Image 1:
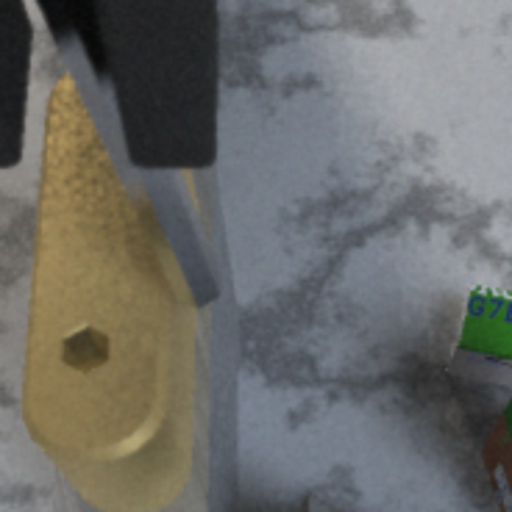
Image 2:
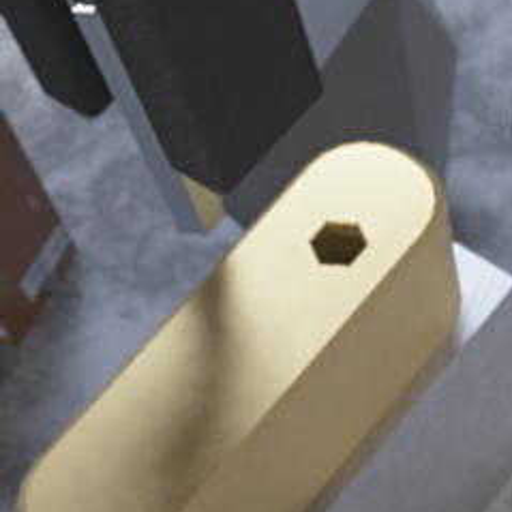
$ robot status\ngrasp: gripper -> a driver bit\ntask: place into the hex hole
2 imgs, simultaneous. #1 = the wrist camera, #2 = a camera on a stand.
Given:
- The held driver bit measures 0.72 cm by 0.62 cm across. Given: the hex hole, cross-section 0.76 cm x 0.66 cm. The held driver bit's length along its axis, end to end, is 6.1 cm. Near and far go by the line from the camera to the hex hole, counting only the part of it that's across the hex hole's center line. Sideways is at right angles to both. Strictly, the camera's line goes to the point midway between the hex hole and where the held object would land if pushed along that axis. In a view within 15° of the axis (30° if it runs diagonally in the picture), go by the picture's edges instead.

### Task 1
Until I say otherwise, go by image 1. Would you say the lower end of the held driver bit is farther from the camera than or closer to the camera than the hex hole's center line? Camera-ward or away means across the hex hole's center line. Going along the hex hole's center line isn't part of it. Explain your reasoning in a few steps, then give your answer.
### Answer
Image 1: tip at x=200, y=290, hex hole at x=85, y=348
Image 2: tip at x=198, y=213, hex hole at x=338, y=242
Let g be the gap along the axis, d the offset away from image 1's camera, and s the offset to the right in image 1
s ≈ 18.4 mm
In image 1 it looks 0.0 mm out along the axis: 0.55 g + 0.83 d - 0.12 s = 0.0
In image 2 it looks 8.5 mm out along the axis: 0.54 g - 0.71 d + 0.45 s = 8.5
Solving: g = 2.1 mm, d = 1.3 mm
Final answer: Farther
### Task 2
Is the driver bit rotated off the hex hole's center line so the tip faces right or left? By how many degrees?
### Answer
Right, 6 degrees
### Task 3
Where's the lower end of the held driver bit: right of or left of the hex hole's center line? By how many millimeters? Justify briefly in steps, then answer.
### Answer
Tip at x=200, y=290, hex hole at x=85, y=348
Gap along the axis ≈ 2.1 mm
Pushed straight in, it lands at x=202, y=299
Its miss has a component of 127.0 px right
Scale that way ≈ 6.92 px/mm
Offset = 127.0 / 6.92 = 18.4 mm
Final answer: Right, 18.4 mm
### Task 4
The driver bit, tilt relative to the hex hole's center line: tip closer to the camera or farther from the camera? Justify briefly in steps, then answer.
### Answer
Tip at x=200, y=290
30 mm back along its center line: x=121, y=104
If it were straight, that would be at x=162, y=123
The difference has a component of 35.2 px farther from the camera
At about 7.7 px/mm, that's 35.2 / 7.7 = 4.6 mm
Its upper end leans asin(4.6 / 30) = 9° that way, so its tip points closer to the camera
Final answer: Closer
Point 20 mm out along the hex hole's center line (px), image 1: x=38, y=262
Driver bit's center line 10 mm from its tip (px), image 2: x=184, y=183
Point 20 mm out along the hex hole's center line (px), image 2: x=313, y=157
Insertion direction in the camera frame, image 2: [-0.02, 0.47, 0.88]
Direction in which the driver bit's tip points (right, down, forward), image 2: [-0.09, 0.31, 0.95]
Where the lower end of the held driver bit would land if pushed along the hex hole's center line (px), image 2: x=201, y=222
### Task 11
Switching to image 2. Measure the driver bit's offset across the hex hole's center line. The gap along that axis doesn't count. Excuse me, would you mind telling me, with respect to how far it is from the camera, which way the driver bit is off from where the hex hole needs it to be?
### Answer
Too far from the camera
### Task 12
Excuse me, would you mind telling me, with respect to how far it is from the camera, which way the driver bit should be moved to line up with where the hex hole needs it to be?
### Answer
Nearer the camera
